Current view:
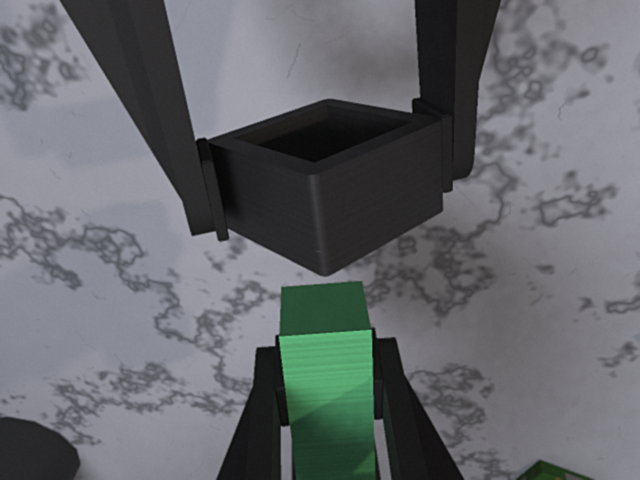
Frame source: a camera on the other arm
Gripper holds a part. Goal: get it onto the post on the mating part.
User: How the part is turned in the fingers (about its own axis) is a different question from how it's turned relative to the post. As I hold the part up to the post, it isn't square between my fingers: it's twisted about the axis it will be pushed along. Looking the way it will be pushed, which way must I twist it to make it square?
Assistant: Clockwise
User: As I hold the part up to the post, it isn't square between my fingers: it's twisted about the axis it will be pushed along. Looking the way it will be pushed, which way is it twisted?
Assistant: Counterclockwise
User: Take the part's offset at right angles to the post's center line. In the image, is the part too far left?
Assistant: No
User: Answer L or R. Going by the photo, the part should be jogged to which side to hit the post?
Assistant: L
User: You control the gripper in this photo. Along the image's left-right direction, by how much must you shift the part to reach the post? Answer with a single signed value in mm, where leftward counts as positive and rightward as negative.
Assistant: +3.3 mm
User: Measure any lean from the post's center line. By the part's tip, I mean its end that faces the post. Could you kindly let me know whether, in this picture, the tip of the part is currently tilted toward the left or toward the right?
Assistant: The tip is tilted toward the right.
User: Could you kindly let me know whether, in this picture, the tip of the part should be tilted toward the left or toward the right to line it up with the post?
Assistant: The tip should be tilted toward the left.
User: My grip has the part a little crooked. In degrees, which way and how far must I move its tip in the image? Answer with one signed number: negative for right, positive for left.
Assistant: 3°
